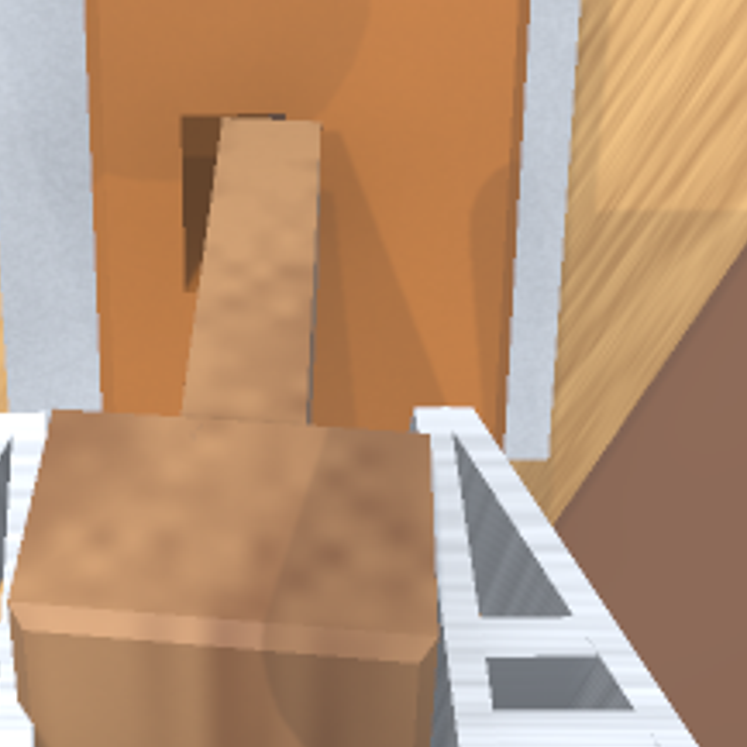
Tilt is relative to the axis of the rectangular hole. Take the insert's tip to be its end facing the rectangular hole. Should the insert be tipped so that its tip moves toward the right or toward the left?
Its tip should move toward the left.

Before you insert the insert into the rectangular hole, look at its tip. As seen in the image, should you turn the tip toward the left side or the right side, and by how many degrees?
The left side, 7 degrees

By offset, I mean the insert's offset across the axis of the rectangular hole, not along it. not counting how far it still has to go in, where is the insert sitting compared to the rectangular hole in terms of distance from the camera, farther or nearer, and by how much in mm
nearer, 2.0 mm

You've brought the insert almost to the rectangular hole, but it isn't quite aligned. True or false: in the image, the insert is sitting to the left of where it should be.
False

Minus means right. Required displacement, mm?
3.3 mm

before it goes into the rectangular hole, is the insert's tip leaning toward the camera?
yes

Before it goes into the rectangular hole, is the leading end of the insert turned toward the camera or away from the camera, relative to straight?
toward
